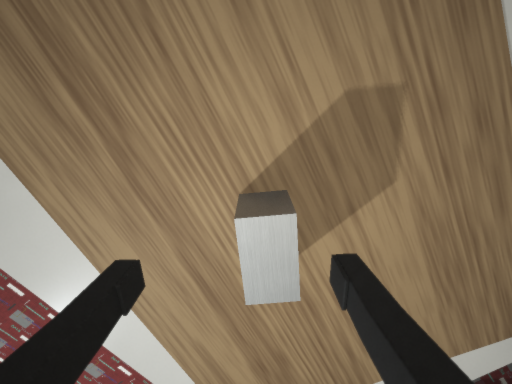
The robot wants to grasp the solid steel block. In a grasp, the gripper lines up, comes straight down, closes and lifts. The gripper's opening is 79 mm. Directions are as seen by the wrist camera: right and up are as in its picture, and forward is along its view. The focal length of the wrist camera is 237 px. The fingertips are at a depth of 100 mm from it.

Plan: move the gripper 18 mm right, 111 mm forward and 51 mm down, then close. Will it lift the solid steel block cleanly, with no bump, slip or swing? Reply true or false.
false

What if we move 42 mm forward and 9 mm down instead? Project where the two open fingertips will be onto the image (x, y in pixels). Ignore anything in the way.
(176, 263) and (308, 260)
